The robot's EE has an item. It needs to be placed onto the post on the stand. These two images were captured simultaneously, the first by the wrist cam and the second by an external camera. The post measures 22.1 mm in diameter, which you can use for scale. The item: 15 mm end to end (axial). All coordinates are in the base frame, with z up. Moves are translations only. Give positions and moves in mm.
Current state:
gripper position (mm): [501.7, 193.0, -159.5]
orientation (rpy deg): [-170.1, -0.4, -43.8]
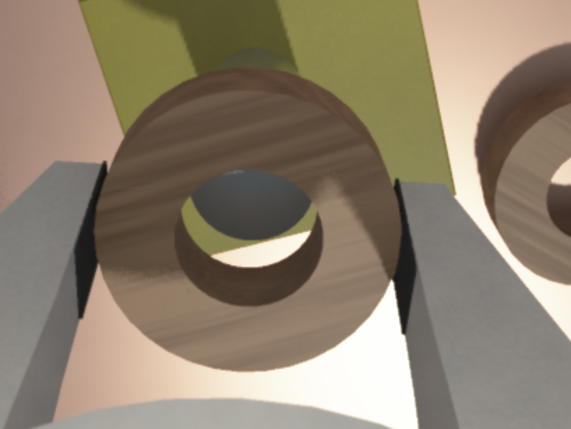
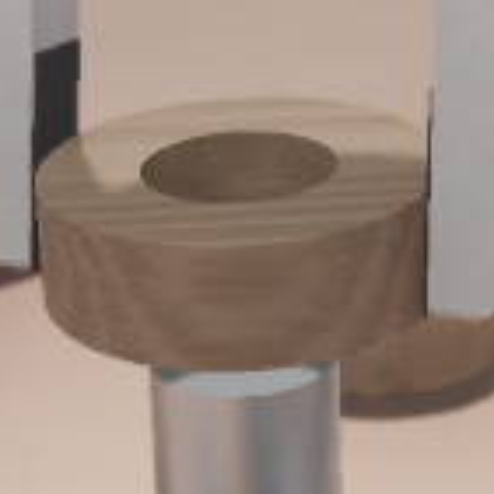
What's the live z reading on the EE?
-159.5 mm
